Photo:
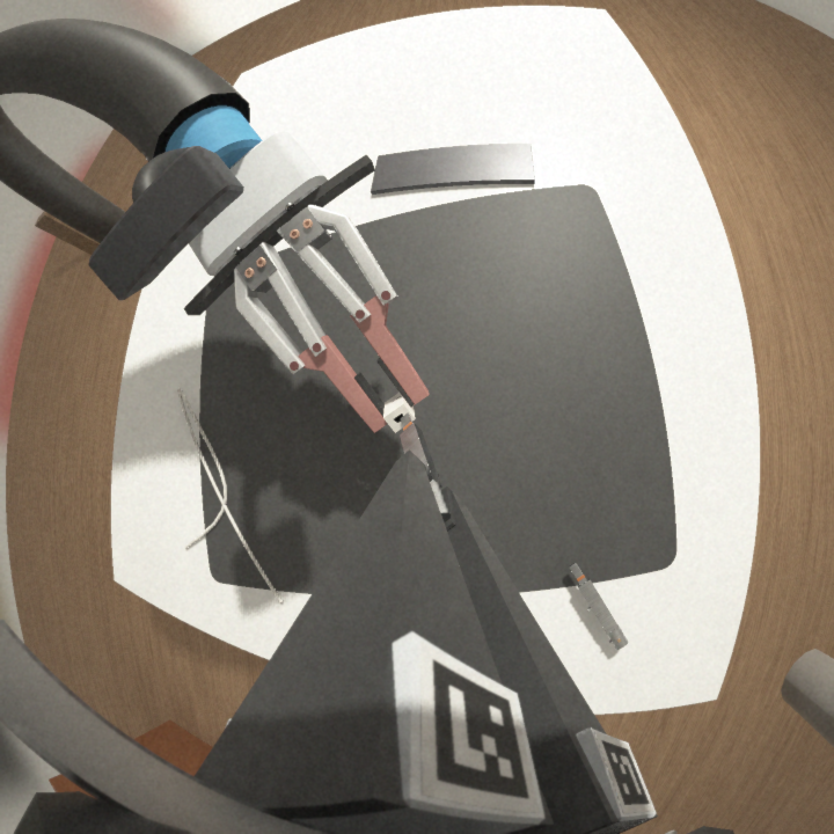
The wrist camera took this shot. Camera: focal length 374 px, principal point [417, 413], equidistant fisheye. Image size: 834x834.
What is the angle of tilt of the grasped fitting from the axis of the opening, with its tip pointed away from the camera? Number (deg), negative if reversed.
-10
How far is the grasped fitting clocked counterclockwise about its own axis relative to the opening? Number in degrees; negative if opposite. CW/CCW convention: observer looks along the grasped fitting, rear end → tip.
7
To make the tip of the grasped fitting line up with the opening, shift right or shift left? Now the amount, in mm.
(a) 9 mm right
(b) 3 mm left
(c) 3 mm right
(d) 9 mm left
b
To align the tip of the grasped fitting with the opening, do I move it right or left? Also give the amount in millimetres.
left, 3 mm
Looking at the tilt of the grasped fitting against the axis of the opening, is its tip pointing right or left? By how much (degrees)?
left, 7°
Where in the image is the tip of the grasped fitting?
[405, 417]
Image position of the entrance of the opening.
[399, 418]
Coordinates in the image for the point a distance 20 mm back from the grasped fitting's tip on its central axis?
[412, 439]
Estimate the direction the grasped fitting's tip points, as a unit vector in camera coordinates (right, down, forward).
[-0.17, -0.47, 0.87]
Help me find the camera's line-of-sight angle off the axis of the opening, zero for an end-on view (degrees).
20°
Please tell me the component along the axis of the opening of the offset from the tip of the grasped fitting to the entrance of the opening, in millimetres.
0 mm
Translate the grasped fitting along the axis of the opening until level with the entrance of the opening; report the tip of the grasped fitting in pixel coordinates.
[405, 416]
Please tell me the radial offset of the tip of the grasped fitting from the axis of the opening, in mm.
3 mm
